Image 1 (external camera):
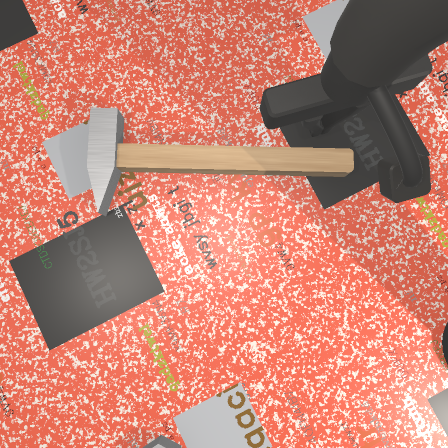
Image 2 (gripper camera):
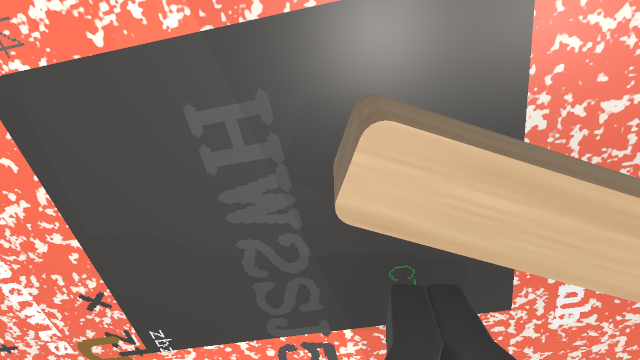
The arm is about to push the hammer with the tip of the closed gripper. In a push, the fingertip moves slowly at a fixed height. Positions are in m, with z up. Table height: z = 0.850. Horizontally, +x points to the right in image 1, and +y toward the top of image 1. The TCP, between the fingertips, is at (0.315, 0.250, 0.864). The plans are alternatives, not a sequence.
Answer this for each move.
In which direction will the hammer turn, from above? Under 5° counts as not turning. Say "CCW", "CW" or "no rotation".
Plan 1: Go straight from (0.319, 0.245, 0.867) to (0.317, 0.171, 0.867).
CW
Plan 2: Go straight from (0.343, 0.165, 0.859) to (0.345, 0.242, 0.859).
CCW
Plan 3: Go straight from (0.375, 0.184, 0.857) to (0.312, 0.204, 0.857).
no rotation
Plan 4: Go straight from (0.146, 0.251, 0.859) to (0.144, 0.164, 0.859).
CW
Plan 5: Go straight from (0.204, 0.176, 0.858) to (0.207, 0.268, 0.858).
CCW
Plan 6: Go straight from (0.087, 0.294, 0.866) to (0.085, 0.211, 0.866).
CCW
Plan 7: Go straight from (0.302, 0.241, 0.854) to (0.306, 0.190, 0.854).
CW
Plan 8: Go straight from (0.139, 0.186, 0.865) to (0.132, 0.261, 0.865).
CCW
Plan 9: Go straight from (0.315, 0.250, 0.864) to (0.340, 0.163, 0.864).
CW
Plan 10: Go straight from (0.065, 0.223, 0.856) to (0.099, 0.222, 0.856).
no rotation
